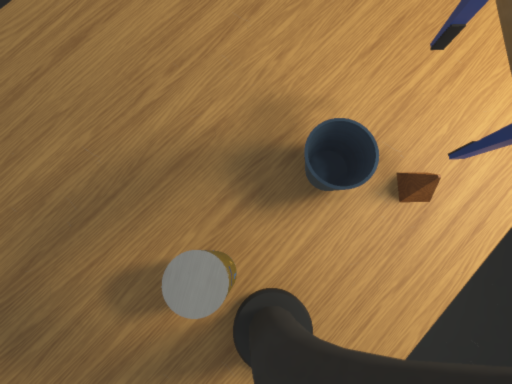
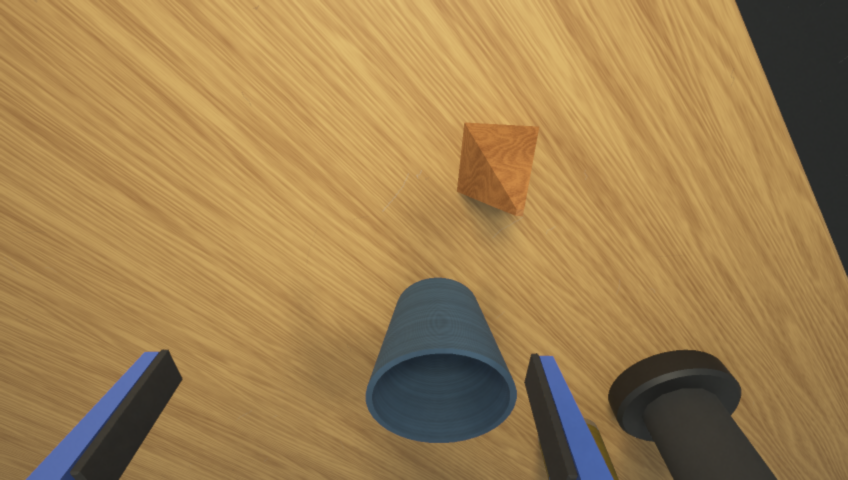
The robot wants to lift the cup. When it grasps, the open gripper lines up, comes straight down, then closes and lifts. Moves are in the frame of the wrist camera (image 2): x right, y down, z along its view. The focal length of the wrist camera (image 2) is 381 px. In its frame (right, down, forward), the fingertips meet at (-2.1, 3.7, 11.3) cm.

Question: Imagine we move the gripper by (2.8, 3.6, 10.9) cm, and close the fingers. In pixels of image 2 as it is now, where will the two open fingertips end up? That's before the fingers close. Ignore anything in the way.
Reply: (346, 364) and (524, 366)

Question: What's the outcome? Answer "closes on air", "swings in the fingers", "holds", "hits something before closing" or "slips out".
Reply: holds
